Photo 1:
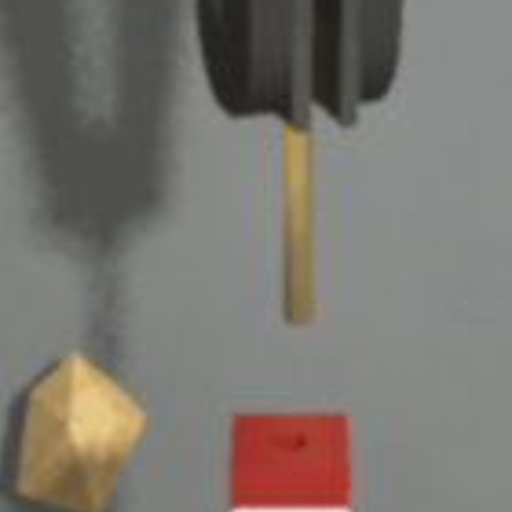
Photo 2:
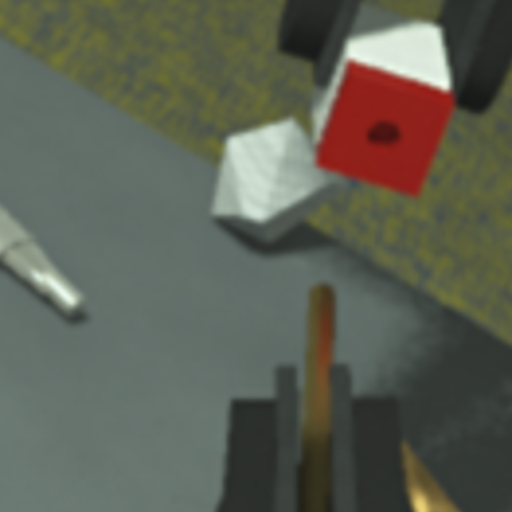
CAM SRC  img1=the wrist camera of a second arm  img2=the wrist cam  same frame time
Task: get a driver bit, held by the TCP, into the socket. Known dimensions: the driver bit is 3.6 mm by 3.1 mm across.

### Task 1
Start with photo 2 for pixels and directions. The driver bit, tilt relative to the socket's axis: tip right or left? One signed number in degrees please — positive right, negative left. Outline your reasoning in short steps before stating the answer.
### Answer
Tip at (322, 293)
30 mm back along its center line: (315, 458)
If it were straight, that would be at (326, 425)
The difference has a component of 12.7 px left
At about 9.31 px/mm, that's 12.7 / 9.31 = 1.4 mm
Its tail end leans asin(1.4 / 30) = 3° that way, so its tip points right
So: 3
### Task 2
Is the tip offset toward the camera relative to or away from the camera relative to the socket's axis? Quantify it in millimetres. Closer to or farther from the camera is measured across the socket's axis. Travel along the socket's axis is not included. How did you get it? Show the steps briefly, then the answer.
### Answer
Photo 2: tip at (322, 293), socket at (384, 136)
Photo 1: tip at (299, 322), socket at (289, 440)
Let g be the gap along the axis, d the offset away from photo 2's camera, and s the offset to the right in photo 2
s ≈ -8.5 mm
In photo 2 it looks 18.0 mm out along the axis: 0.4 g + 0.92 d + 0.05 s = 18.0
In photo 1 it looks 14.3 mm out along the axis: 0.87 g + 0.45 d - 0.19 s = 14.3
Solving: g = 5.4 mm, d = 17.7 mm
So: 17.7 mm away
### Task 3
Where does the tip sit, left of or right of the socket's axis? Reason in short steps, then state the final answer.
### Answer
Tip at (322, 293), socket at (384, 136)
Gap along the axis ≈ 5.3 mm
Pushed straight in, it lands at (322, 272)
Its miss has a component of 70.2 px left
Scale that way ≈ 8.22 px/mm
Offset = 70.2 / 8.22 = 8.5 mm
So: left
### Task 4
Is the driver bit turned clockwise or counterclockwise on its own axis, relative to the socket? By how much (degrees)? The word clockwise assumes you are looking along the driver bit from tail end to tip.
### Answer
Can't tell exactly from this view: probably between 21° clockwise and 13° counterclockwise. A closer look or another angle would help.
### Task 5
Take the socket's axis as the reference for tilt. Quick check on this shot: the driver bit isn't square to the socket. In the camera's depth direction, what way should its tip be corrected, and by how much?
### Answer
Away from the camera, 8°
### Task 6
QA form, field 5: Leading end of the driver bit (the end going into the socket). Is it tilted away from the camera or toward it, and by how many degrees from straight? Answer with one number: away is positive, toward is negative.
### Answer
-8°
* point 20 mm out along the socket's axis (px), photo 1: (289, 276)
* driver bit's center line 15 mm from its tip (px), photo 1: (297, 200)
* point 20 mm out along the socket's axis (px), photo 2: (391, 208)
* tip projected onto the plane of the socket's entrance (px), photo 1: (298, 362)
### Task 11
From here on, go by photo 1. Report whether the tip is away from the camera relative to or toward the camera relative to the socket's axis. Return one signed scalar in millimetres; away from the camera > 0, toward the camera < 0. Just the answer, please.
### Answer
19.7
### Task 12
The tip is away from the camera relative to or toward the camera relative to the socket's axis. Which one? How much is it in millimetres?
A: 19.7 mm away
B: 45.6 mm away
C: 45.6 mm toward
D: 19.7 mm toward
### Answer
A
